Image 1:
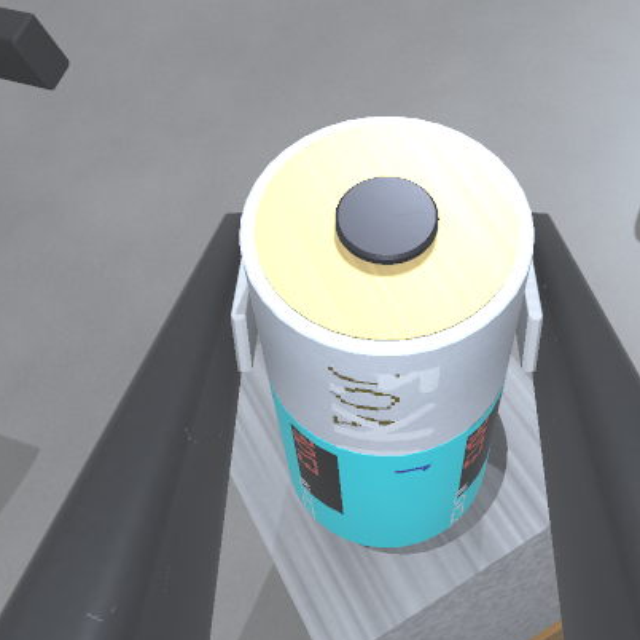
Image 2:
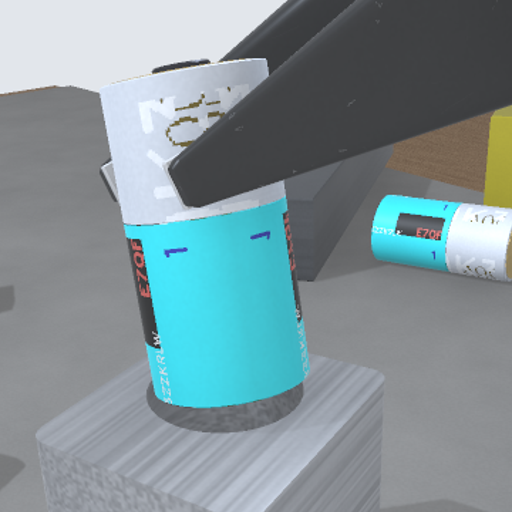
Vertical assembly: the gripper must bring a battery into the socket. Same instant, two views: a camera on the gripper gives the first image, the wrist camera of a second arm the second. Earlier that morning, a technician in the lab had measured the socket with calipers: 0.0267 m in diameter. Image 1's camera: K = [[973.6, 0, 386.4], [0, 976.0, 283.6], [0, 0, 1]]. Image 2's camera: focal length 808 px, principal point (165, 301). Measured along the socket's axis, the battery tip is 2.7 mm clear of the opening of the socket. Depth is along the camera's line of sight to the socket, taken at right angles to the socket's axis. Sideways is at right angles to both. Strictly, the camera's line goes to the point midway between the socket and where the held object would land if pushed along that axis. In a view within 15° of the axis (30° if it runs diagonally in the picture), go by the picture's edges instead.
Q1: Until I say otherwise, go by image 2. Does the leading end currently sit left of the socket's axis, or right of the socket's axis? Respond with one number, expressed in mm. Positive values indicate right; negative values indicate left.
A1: 1
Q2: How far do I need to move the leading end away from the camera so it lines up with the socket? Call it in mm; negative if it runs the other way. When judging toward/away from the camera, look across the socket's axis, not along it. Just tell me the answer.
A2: 2
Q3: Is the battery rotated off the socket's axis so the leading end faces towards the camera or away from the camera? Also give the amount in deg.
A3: towards, 11°
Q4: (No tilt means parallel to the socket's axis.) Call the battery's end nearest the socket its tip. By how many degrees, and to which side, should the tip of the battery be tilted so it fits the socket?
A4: 6° to the left
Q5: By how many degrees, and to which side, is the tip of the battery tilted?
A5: 6° to the right
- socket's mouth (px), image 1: (407, 454)
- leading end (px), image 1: (386, 450)
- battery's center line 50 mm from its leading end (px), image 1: (386, 223)
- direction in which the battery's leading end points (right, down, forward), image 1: [0.00, 0.54, 0.84]
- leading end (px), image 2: (231, 380)
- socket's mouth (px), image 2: (224, 389)
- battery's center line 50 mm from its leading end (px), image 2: (181, 73)
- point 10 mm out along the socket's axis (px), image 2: (221, 336)
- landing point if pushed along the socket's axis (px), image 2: (232, 394)
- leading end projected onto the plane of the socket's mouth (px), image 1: (391, 458)
